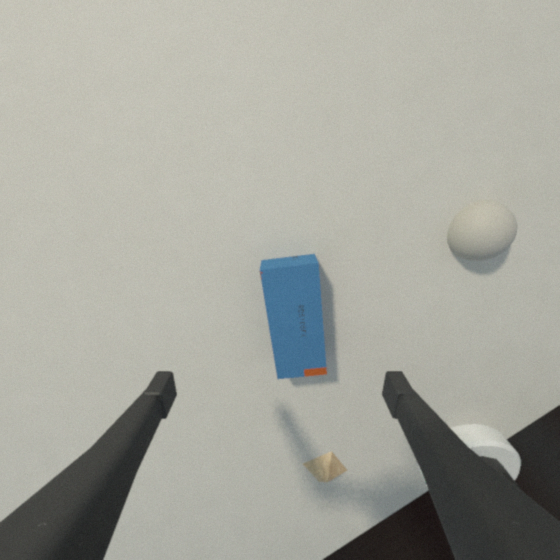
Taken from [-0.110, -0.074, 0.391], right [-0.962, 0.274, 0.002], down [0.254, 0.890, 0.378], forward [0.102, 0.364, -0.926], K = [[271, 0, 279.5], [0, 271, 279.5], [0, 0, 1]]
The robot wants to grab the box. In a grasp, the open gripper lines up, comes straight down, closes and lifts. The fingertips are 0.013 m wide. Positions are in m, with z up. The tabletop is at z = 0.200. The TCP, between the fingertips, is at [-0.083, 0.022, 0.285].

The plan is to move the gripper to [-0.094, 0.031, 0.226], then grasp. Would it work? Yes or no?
No

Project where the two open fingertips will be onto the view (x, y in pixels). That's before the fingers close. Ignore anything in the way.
[223, 329] and [370, 329]

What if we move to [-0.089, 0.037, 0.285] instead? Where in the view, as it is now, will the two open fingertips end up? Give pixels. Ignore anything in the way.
[198, 401] and [398, 401]

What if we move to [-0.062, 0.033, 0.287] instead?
[144, 412] and [346, 411]

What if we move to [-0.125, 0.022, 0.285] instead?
[254, 364] and [468, 364]

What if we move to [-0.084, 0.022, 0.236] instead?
[202, 329] and [358, 329]

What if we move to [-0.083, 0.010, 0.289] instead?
[162, 371] and [382, 370]

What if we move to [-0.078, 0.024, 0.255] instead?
[185, 352] and [357, 351]

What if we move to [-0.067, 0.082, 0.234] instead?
[211, 398] and [348, 398]
